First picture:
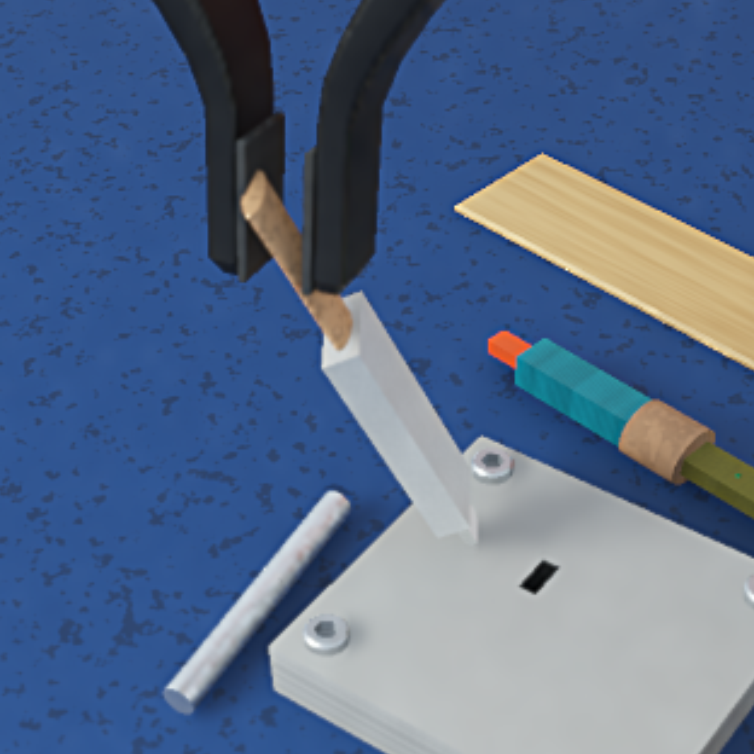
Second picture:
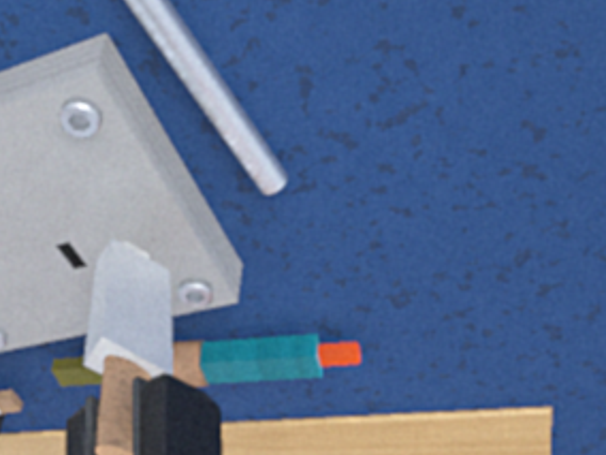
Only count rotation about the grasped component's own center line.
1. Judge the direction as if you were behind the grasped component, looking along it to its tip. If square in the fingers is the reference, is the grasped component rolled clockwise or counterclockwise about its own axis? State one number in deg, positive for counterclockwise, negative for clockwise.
20
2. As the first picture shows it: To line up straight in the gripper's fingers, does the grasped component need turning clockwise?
yes
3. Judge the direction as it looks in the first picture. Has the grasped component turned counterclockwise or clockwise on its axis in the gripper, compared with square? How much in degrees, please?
counterclockwise, 20°
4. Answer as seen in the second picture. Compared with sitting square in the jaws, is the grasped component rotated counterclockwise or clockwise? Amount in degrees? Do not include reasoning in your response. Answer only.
counterclockwise, 20°
